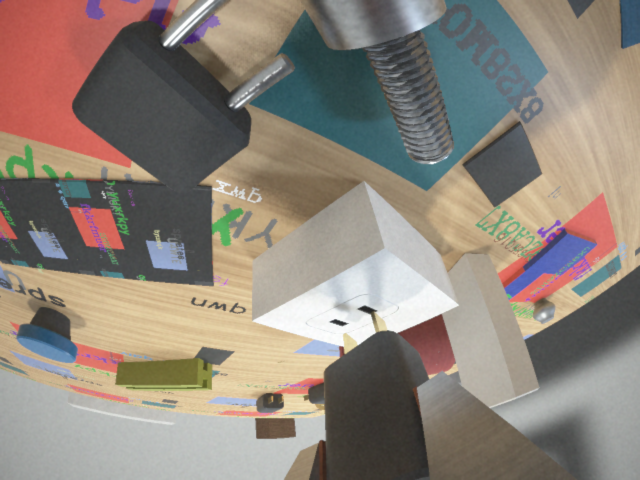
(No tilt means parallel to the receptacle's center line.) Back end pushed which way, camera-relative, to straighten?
Away from the camera.

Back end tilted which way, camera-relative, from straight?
Toward the camera.

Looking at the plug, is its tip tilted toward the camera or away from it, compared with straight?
away

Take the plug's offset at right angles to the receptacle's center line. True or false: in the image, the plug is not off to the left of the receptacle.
True

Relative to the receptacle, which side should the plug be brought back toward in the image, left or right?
Left

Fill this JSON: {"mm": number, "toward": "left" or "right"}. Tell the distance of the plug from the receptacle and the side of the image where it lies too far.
{"mm": 3.0, "toward": "right"}
